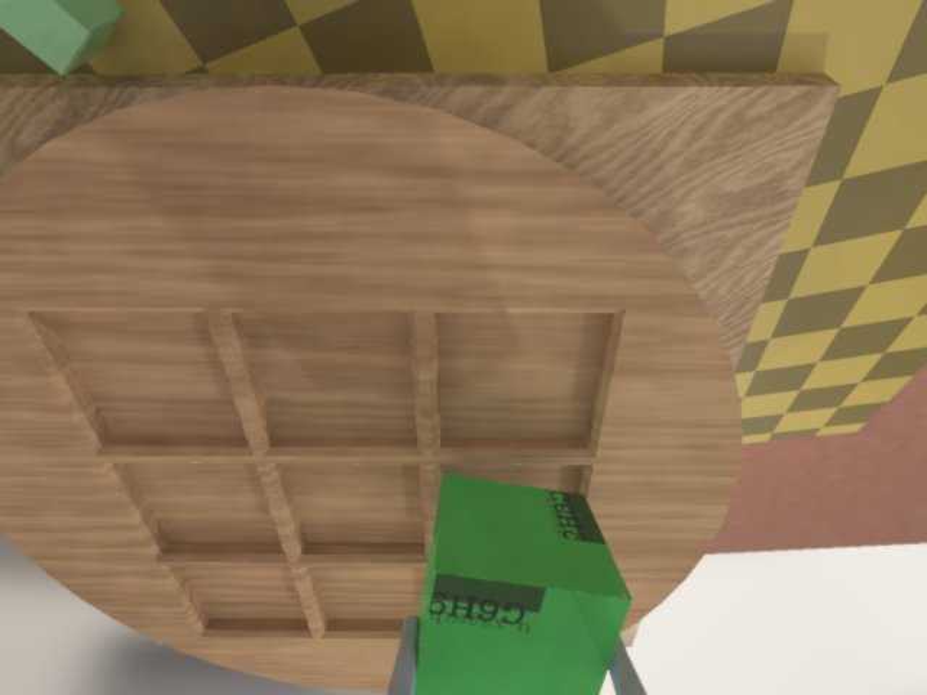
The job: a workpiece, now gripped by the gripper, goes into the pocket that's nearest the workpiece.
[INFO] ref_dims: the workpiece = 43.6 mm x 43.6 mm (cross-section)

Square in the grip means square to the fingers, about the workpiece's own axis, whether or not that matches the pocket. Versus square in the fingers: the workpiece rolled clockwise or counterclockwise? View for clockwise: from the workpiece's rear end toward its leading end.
Clockwise
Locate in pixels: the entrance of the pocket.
[509, 518]
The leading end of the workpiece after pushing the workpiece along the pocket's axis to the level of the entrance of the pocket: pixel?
[497, 508]
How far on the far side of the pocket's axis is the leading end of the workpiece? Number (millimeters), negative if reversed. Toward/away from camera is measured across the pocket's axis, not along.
-5.6
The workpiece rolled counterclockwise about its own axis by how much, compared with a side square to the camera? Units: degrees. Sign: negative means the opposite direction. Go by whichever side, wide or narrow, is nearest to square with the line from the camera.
-17
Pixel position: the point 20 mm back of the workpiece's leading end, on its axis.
[506, 596]
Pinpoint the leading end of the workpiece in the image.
[500, 543]
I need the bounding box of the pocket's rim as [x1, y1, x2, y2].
[440, 468, 586, 560]
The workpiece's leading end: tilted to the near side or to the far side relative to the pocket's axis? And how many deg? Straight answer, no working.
14° to the far side
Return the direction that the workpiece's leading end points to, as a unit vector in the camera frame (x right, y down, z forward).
[0.00, -0.26, 0.96]
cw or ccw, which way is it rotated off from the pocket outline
cw
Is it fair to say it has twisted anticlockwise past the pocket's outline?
No
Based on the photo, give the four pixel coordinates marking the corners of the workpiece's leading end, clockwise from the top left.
[442, 473], [583, 494], [552, 606], [422, 589]
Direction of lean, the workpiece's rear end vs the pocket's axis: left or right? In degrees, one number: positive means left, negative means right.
-2
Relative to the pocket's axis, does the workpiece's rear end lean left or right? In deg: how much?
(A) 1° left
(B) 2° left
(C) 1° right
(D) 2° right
D
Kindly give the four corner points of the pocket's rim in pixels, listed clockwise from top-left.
[440, 468], [586, 469], [568, 560], [443, 560]
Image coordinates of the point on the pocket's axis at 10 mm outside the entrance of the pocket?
[512, 543]
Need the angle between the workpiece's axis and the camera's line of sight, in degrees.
41
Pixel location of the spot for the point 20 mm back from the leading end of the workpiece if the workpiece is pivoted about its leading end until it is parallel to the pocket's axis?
[505, 609]
